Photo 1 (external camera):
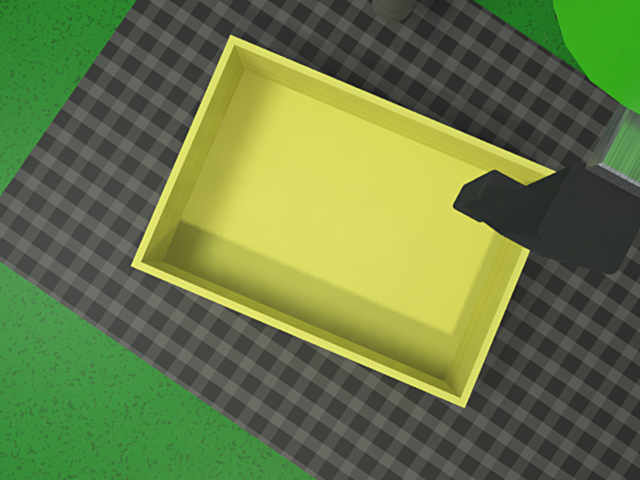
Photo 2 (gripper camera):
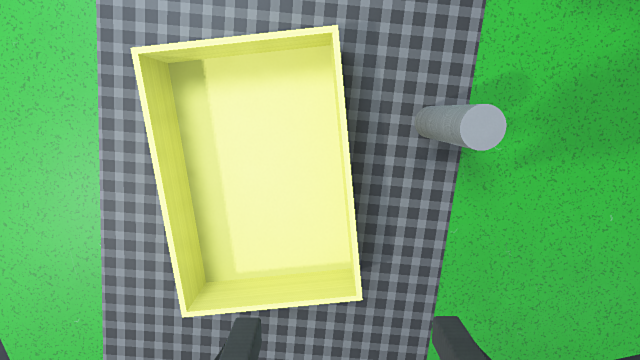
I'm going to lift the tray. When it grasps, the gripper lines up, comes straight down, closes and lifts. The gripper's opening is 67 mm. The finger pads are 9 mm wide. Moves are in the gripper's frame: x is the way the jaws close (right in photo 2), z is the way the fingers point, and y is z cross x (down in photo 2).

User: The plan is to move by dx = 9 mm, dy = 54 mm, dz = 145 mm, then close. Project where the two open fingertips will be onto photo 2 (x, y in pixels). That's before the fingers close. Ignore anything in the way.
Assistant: [303, 284] and [385, 283]

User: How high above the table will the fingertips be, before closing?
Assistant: 28 mm

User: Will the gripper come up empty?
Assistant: Yes

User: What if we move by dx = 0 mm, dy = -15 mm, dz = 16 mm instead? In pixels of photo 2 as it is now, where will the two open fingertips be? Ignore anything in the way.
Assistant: [266, 278] and [422, 277]

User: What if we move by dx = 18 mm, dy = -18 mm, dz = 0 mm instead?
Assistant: [307, 288] and [481, 286]

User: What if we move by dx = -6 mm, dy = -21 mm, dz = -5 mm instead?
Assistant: [241, 288] and [423, 287]
